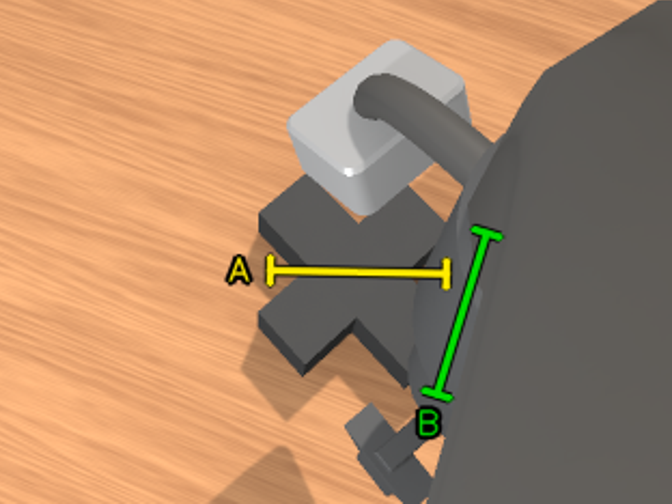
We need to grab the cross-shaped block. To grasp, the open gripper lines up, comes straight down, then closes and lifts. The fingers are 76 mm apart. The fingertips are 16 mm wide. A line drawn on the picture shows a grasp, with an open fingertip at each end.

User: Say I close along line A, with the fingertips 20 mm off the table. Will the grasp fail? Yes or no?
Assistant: No
